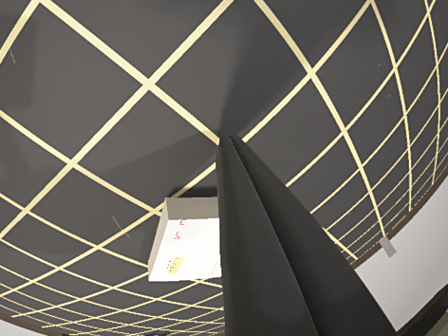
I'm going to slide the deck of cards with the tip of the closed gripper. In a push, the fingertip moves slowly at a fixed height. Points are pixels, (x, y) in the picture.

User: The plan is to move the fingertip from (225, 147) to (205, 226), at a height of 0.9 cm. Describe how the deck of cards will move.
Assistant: It slides along with almost no turn.
